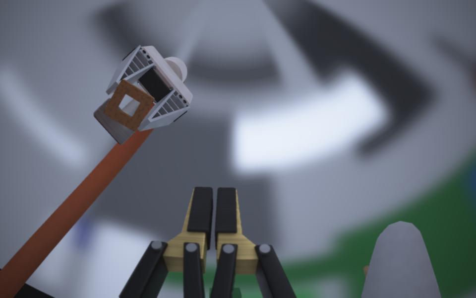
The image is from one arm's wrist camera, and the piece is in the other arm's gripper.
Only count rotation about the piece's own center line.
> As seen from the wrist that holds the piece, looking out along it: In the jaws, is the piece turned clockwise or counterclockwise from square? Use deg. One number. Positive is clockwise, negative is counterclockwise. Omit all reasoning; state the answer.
17.2

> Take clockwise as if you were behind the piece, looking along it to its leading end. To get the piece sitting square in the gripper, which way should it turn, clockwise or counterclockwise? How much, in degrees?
17.2 degrees counterclockwise

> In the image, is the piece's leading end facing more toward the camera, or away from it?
toward
